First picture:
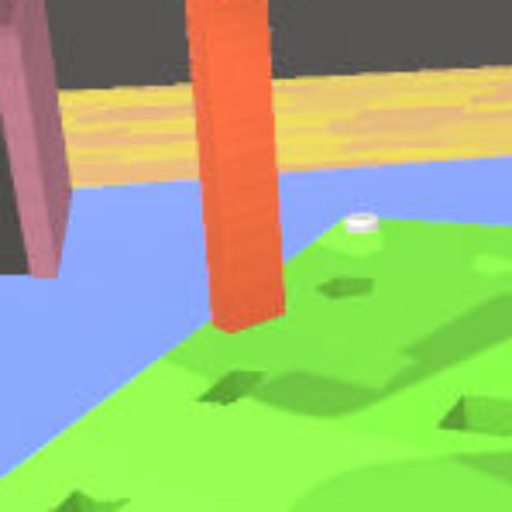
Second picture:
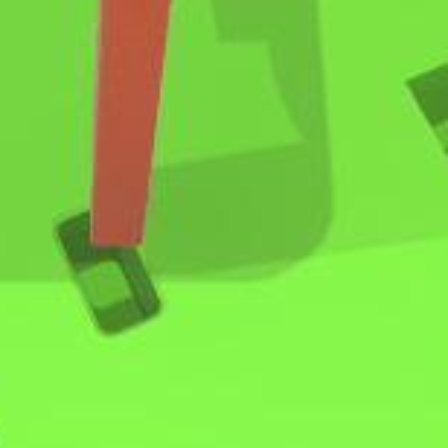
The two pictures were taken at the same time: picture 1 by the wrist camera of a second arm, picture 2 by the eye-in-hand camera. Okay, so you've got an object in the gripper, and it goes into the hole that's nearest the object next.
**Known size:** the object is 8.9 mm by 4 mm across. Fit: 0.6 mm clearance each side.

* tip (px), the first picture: (249, 320)
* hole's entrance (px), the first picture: (232, 384)
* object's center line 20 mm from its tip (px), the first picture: (238, 165)
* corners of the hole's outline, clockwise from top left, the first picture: (193, 399), (233, 366), (269, 370), (230, 404)
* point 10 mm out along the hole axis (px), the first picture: (222, 309)
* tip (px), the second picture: (116, 192)
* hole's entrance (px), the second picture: (108, 265)
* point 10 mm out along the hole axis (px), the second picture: (106, 221)
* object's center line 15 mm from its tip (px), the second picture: (123, 109)
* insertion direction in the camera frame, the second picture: [0.00, 0.46, 0.89]
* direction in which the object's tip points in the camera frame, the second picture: [-0.04, 0.48, 0.88]
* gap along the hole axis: 7.7 mm
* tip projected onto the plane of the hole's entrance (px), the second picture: (118, 227)
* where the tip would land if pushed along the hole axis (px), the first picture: (255, 377)

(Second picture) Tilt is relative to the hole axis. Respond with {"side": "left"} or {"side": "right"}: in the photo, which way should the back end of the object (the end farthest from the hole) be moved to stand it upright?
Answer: {"side": "left"}

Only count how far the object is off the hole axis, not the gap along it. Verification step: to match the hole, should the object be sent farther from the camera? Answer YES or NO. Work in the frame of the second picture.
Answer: NO

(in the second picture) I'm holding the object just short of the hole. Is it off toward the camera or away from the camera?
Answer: It's off away from the camera.

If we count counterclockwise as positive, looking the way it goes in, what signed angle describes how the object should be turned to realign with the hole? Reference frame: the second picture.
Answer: 24°
